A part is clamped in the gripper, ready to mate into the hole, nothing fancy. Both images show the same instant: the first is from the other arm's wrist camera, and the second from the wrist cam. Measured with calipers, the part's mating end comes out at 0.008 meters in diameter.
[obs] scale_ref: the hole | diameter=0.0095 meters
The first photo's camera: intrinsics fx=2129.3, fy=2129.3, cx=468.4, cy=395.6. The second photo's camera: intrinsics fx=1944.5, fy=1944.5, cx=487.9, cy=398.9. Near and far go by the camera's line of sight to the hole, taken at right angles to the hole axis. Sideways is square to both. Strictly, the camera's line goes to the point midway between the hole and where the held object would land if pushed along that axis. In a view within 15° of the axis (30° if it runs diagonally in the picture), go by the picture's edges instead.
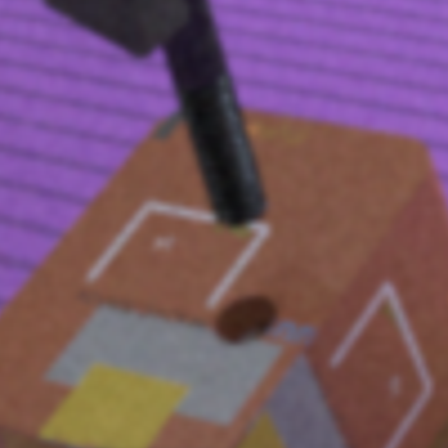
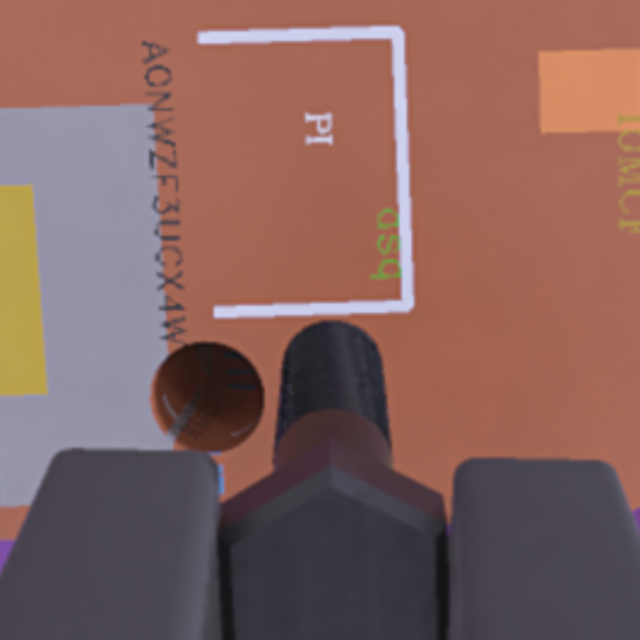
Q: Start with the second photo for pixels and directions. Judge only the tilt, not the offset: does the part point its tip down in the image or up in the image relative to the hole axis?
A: Up

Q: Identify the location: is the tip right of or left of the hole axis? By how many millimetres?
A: Right, 10.8 mm

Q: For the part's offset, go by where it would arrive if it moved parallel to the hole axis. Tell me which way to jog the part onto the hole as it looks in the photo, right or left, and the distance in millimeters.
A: Left, 10.8 millimeters

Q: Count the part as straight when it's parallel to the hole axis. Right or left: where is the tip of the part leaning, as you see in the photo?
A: left

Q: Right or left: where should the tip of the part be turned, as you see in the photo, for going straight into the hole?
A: right

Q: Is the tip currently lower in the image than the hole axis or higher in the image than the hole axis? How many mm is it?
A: Higher, 4.2 mm

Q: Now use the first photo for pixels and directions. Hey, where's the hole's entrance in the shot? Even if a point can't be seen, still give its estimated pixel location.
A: [245, 319]

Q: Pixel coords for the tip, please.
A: [241, 210]

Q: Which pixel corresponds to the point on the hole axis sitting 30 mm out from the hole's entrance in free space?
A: [168, 158]

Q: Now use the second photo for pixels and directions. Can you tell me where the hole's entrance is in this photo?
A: [207, 397]

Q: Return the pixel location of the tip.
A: [331, 367]

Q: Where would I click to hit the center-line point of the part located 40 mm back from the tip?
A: [334, 550]

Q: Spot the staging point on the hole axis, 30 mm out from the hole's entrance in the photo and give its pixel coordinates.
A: [154, 481]

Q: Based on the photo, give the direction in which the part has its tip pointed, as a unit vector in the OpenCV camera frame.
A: [-0.08, -0.28, 0.96]

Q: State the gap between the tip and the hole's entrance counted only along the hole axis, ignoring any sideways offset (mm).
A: 9.8 mm

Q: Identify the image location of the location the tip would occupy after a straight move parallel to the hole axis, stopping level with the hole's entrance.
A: [338, 346]

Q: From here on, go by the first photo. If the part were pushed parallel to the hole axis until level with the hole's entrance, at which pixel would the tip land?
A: [264, 260]
